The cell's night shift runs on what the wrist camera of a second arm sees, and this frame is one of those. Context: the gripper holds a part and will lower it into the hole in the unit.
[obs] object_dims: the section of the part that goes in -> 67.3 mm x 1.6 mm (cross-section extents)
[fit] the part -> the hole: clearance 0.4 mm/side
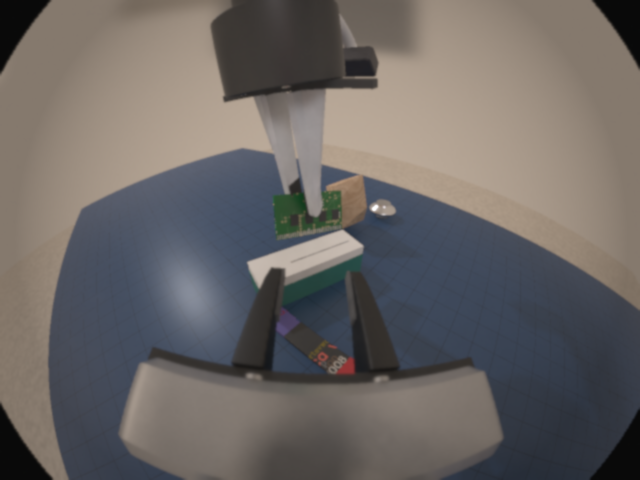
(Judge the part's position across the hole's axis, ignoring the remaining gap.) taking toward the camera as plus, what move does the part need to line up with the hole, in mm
-7 mm
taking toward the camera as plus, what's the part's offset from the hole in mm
+7 mm
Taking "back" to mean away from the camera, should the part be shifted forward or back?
back
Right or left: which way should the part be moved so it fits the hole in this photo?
right
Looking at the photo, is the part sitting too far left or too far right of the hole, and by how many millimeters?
Too far left, 10 mm
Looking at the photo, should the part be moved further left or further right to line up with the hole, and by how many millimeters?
Further right, 10 mm
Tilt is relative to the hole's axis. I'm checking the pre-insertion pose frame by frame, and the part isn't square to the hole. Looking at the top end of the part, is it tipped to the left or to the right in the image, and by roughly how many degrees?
To the left, about 3°
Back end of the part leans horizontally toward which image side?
Left
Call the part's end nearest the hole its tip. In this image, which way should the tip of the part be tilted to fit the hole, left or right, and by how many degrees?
Left, 3 degrees
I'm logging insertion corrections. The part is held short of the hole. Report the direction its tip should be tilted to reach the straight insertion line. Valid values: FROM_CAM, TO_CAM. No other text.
FROM_CAM
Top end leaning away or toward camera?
away
